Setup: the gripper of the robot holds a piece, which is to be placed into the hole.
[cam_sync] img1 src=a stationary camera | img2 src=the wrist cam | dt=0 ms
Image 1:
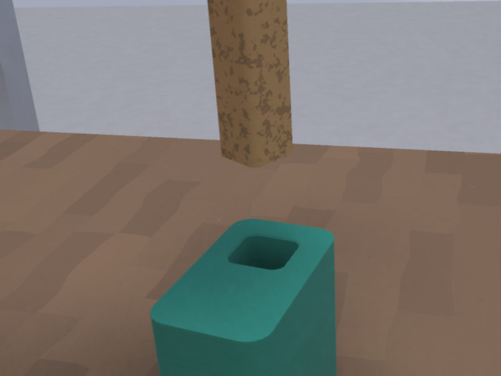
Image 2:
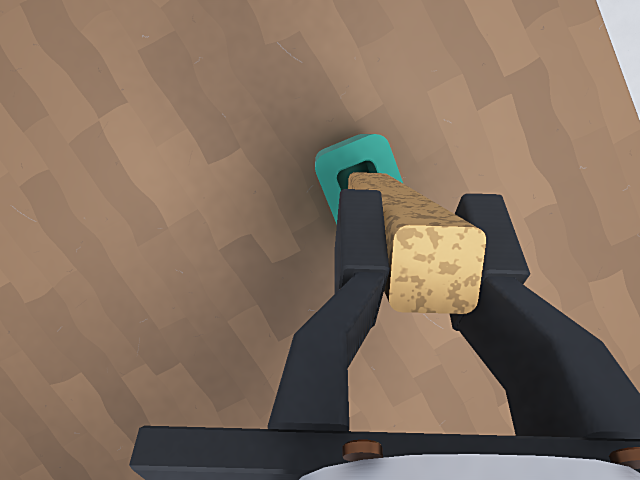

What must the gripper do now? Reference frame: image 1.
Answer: Twist the piece 24 degrees counterclockwise, as seen from its back end. Then guide it straight in.
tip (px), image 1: (257, 153)
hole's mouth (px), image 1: (263, 250)
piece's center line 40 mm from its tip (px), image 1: (248, 27)
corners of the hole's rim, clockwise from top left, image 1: (248, 232), (301, 241), (279, 270), (223, 260)
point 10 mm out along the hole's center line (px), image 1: (261, 224)
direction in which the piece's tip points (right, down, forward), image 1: [0.06, 0.90, 0.43]
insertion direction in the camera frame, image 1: [0.06, 0.90, 0.42]
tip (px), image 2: (368, 193)
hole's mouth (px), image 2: (360, 184)
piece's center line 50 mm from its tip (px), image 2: (389, 216)
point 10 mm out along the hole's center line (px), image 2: (362, 186)
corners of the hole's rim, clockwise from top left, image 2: (334, 173), (372, 157), (386, 195), (348, 210)
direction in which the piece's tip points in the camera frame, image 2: [-0.02, -0.25, 0.97]
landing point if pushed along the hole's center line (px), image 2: (360, 184)
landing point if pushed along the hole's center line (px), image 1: (263, 250)

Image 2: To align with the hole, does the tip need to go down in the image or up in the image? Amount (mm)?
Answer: down, 0.1 mm
